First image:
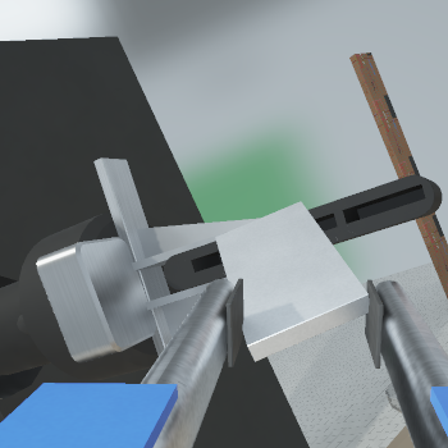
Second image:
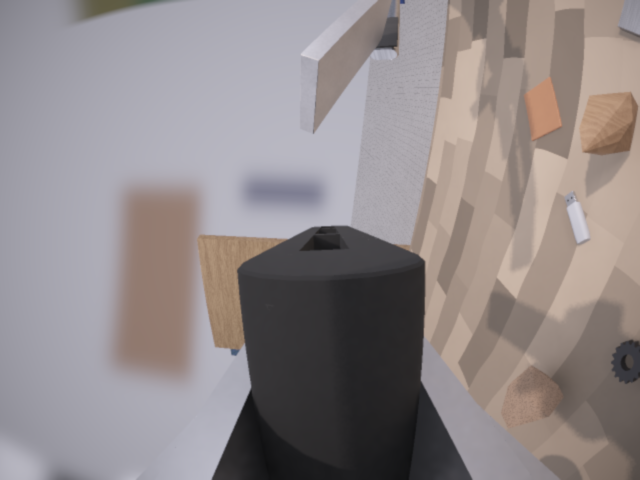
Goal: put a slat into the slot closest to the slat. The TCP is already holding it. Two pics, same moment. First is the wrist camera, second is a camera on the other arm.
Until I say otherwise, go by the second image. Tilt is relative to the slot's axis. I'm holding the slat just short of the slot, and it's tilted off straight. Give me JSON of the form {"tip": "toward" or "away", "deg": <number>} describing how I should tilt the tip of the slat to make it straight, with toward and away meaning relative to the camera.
{"tip": "away", "deg": 25}
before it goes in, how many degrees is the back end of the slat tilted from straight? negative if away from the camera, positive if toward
-25°
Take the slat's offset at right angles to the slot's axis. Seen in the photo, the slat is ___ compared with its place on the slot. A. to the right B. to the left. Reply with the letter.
B
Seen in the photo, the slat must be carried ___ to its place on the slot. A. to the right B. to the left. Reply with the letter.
A
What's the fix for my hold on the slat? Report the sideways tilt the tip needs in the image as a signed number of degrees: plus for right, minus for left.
29°
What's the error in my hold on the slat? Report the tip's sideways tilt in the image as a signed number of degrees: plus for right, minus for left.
-29°
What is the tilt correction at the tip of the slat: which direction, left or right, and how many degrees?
Right, 29°
